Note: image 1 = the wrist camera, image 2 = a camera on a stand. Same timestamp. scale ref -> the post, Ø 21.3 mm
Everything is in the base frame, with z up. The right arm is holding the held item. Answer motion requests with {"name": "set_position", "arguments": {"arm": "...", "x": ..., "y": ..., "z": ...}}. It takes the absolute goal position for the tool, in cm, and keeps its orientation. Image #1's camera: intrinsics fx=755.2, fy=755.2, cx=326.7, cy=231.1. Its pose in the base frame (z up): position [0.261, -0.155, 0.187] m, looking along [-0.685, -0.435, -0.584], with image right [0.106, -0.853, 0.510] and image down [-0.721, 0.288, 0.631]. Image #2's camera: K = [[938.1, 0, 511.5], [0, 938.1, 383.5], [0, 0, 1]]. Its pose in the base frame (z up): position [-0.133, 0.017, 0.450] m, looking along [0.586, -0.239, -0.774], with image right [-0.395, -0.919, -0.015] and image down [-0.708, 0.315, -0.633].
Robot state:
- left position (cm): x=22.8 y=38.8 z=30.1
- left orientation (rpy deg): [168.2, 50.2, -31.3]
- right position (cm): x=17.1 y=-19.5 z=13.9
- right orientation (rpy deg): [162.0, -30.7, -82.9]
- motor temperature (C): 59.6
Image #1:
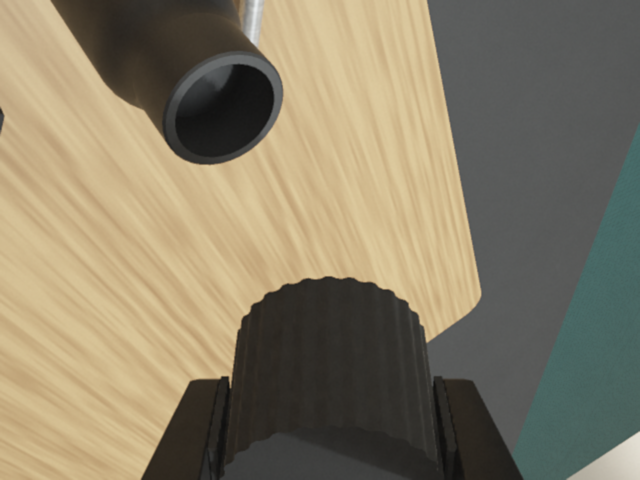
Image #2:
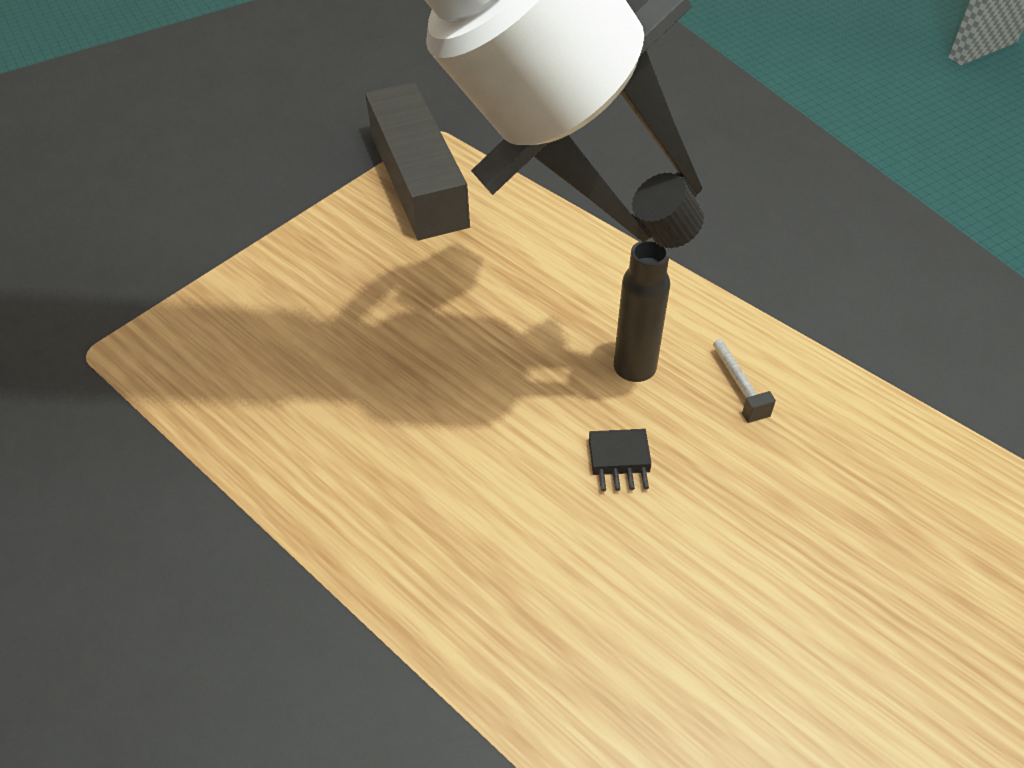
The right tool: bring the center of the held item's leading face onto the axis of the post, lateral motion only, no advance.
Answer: {"name": "set_position", "arguments": {"arm": "right", "x": 19.1, "y": -19.4, "z": 13.9}}
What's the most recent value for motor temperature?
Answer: 59.6 C
